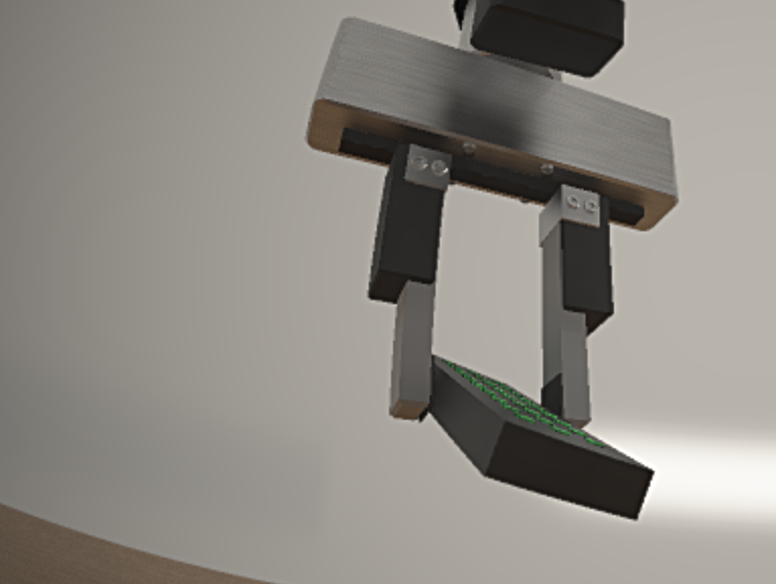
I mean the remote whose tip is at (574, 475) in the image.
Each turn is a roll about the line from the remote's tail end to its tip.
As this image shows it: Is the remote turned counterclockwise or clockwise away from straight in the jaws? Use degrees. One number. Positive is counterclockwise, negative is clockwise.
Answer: -13
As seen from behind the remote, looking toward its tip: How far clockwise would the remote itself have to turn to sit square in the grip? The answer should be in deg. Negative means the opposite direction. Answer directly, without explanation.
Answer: 13
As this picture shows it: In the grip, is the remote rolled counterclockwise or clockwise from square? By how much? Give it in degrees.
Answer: 13 degrees clockwise
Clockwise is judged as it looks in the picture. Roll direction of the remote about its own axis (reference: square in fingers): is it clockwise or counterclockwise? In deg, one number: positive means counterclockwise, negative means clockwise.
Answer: -13
